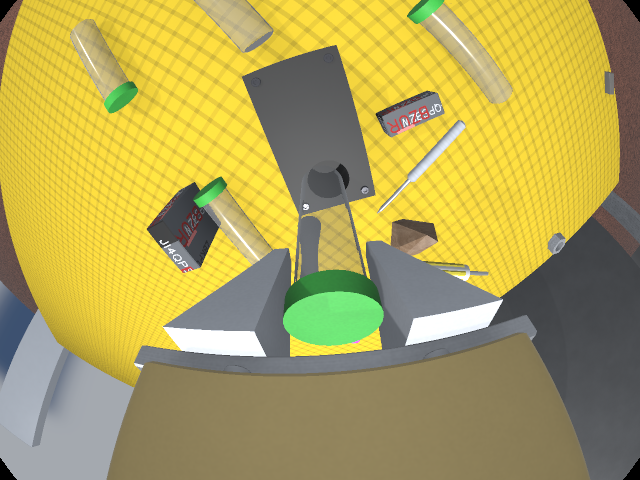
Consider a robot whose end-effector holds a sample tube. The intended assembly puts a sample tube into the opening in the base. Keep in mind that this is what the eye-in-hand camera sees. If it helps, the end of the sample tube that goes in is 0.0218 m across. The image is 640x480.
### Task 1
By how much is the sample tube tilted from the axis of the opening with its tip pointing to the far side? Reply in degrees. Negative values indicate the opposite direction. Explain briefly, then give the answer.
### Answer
If it were straight, the sample tube would be seen about 25° from end-on
It's seen about 25° from end-on
Its tail end leans 25 - 25 = 0°
Final answer: 0

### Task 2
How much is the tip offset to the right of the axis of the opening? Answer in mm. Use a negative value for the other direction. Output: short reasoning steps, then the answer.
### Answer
Tip at (322, 183), opening at (328, 179)
Gap along the axis ≈ 2.2 mm
Pushed straight in, it lands at (322, 182)
Its miss has a component of 6.7 px left
Scale that way ≈ 1.88 px/mm
Offset = 6.7 / 1.88 = 3.6 mm
Final answer: -3.6

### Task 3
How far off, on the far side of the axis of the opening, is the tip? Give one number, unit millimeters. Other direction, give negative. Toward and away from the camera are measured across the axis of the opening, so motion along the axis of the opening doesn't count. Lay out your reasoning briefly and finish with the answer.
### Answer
Tip at (322, 183), opening at (328, 179)
Gap along the axis ≈ 2.2 mm
Pushed straight in, it lands at (322, 182)
Its miss has a component of 1.5 px to the far side
Scale that way ≈ 1.69 px/mm
Offset = 1.5 / 1.69 = 0.9 mm
Final answer: 0.9
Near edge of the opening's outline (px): (325, 160)
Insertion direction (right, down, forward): [-0.04, -0.62, 0.78]
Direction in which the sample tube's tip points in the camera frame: [-0.03, -0.62, 0.79]
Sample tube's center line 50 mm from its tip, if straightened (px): (328, 244)
